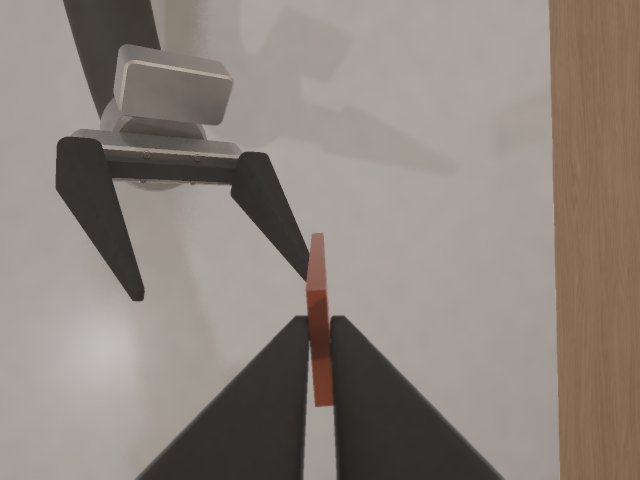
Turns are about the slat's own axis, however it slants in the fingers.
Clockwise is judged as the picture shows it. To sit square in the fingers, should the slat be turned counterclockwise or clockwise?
clockwise
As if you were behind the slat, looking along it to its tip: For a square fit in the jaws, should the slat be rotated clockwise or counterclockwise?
clockwise
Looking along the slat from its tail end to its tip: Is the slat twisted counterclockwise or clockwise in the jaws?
counterclockwise
